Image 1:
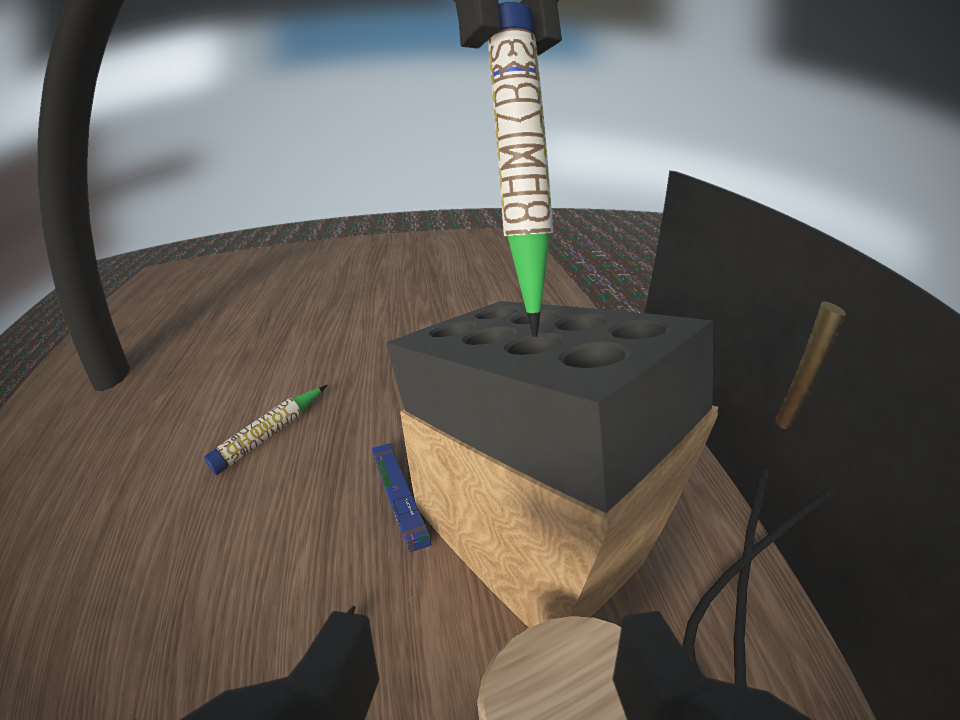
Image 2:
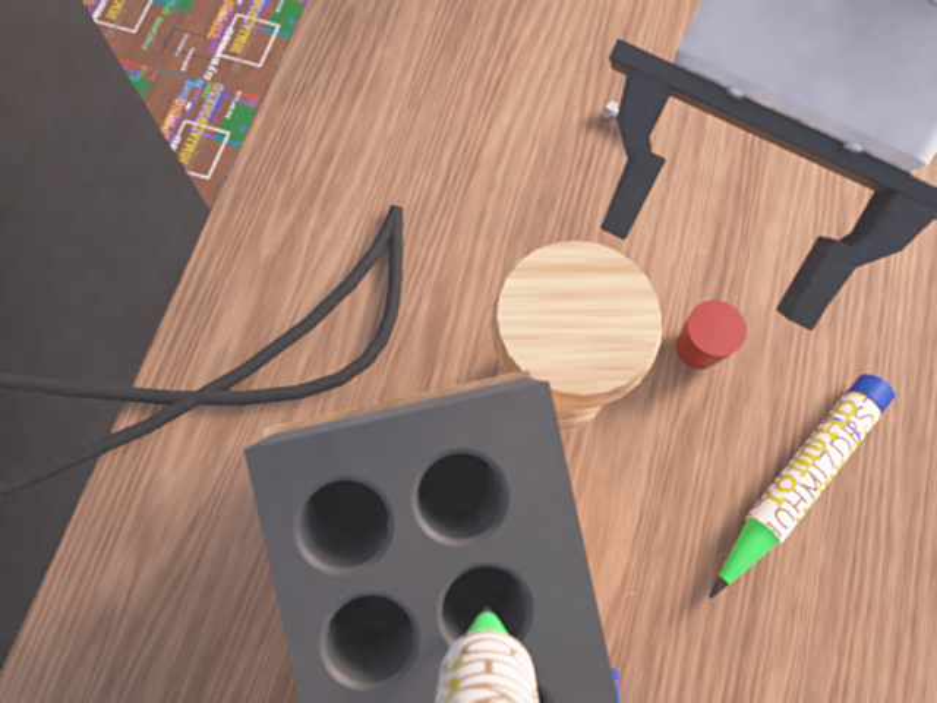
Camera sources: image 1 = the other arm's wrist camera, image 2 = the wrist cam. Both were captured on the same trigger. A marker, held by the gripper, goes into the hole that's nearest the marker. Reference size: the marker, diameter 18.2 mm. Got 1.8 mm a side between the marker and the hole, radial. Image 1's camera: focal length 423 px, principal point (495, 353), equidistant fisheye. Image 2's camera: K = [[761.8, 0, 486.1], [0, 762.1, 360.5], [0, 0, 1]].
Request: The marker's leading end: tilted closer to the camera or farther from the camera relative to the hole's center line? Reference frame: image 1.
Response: closer
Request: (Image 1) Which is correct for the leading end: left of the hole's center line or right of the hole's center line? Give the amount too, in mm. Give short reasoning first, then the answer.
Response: Leading end at (535, 336), hole at (534, 343)
Gap along the axis ≈ 3.0 mm
Pushed straight in, it lands at (536, 343)
Its miss has a component of 1.5 px right
Scale that way ≈ 2.58 px/mm
Offset = 1.5 / 2.58 = 0.6 mm
=> right, 0.6 mm
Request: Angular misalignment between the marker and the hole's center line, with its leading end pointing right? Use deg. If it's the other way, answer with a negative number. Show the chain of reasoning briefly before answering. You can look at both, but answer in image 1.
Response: Leading end at (535, 336)
50 mm back along its center line: (526, 204)
If it were straight, that would be at (512, 206)
The difference has a component of 13.7 px right
At about 2.74 px/mm, that's 13.7 / 2.74 = 5.0 mm
Its back end leans asin(5.0 / 50) = 6° that way, so its leading end points left
=> -6
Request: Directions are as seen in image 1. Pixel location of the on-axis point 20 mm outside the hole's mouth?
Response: (526, 293)
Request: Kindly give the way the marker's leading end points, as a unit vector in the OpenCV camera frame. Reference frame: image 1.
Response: [0.08, 0.96, 0.27]
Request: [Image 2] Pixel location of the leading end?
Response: (486, 611)
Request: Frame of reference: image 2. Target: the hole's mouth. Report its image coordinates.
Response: (485, 611)
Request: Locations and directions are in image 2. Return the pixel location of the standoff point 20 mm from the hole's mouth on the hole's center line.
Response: (495, 640)
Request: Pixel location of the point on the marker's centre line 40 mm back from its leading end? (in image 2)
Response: (486, 678)
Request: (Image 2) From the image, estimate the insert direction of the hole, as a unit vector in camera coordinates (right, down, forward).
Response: [-0.12, 0.00, 0.99]
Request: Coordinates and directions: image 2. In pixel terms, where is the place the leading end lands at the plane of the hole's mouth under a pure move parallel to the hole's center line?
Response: (485, 607)
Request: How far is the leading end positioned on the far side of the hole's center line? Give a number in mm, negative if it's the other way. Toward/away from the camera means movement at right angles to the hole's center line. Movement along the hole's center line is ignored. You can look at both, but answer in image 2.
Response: -1.0
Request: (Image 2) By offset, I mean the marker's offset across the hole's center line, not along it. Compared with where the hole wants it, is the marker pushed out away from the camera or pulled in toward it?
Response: Pulled in
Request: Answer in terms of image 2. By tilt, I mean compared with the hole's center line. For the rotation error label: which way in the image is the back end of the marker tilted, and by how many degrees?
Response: Left, 6°
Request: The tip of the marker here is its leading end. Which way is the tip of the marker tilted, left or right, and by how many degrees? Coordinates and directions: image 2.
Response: Right, 6 degrees
